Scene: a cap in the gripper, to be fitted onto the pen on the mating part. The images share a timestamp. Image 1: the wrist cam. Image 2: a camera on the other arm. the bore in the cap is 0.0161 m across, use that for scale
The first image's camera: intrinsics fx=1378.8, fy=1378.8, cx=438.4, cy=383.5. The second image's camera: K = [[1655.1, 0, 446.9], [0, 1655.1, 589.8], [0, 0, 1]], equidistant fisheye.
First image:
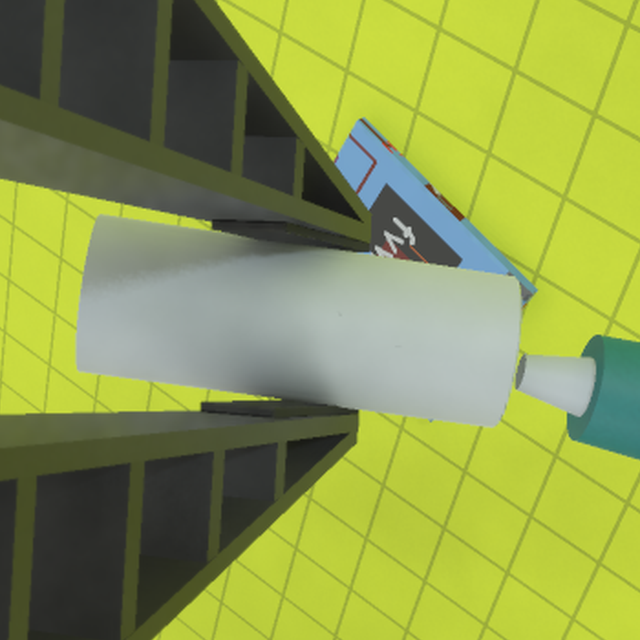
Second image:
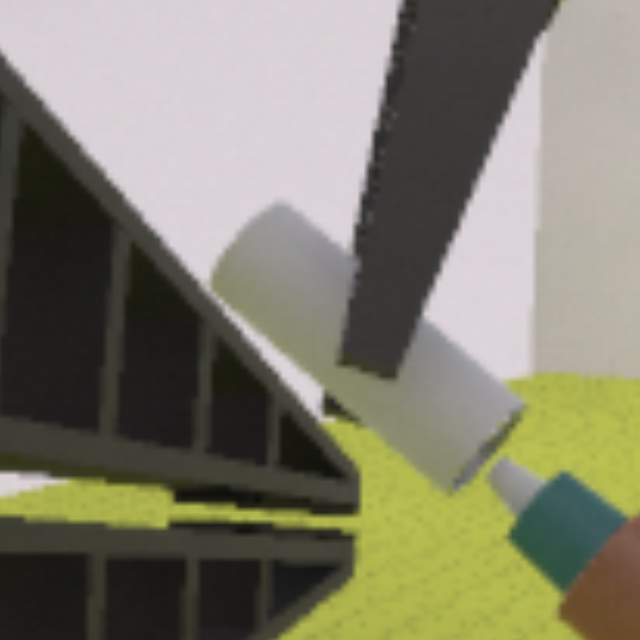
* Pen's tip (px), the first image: (520, 371)
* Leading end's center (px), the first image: (504, 352)
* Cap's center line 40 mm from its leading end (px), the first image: (175, 305)
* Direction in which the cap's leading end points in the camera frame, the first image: [0.98, 0.14, 0.14]
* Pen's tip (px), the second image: (494, 468)
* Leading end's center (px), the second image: (488, 451)
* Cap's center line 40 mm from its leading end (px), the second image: (296, 286)
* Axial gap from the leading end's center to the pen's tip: 3.0 mm
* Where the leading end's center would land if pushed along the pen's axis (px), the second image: (503, 463)
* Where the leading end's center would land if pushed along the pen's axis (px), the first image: (527, 357)
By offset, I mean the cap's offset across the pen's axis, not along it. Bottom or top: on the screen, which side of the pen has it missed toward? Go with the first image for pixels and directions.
top
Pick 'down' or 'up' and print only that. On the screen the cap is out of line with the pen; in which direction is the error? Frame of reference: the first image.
up
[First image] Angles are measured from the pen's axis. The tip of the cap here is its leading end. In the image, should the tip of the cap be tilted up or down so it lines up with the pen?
down
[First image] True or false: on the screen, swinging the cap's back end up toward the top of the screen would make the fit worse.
False
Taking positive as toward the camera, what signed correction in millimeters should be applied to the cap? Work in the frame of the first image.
-2.1 mm
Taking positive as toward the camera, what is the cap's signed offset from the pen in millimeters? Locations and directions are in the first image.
+2.1 mm
